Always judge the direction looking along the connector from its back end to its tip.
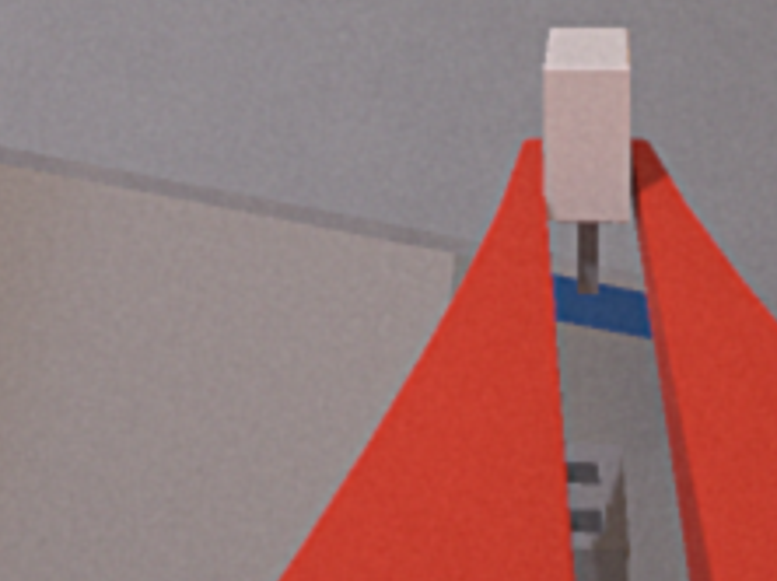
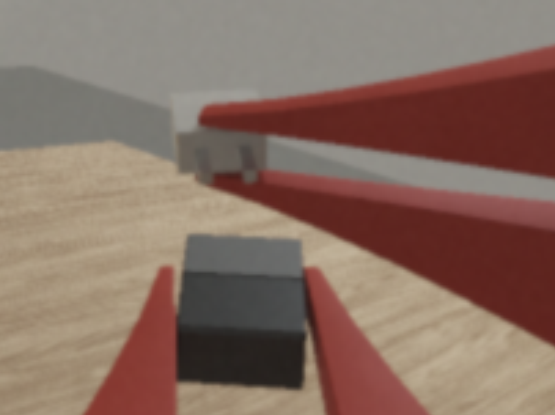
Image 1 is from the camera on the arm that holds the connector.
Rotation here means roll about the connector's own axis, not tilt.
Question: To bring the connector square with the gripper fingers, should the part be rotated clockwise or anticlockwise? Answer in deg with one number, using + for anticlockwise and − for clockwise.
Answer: +4.8
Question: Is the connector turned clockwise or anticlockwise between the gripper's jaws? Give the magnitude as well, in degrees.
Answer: Clockwise, 4.8°
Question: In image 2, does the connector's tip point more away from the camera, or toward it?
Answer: Toward
